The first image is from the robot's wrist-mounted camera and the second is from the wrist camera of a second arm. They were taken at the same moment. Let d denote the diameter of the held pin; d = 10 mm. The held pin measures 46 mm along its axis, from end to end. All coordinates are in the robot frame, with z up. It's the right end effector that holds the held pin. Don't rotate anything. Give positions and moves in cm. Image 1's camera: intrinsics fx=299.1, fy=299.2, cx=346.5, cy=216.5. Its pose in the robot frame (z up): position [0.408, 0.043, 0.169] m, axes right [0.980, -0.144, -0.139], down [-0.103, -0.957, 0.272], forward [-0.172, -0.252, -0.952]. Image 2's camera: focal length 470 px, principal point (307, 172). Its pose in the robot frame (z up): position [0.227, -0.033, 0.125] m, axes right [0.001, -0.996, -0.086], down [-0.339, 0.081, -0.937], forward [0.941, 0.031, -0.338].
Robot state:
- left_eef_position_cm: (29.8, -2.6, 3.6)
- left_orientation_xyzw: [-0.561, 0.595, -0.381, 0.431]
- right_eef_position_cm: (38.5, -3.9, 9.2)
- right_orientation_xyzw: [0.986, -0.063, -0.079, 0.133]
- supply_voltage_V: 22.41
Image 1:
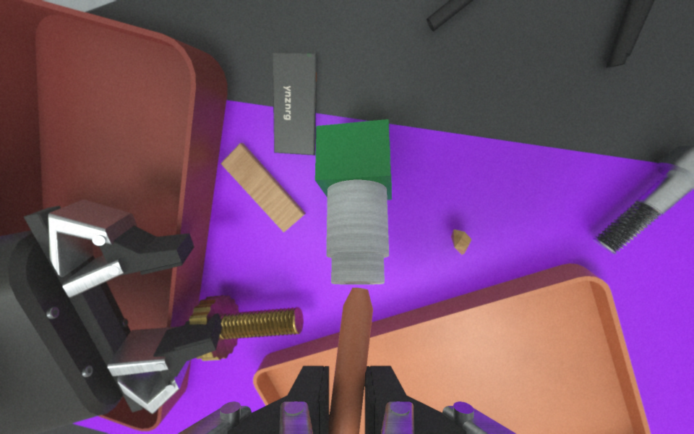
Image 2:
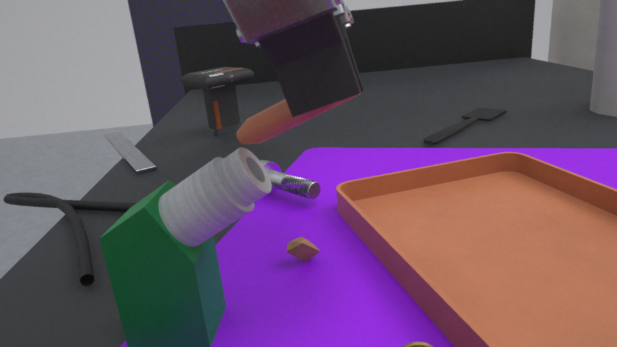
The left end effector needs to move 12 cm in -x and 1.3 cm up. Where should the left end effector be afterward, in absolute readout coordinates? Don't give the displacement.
(17.8, -2.6, 4.9)
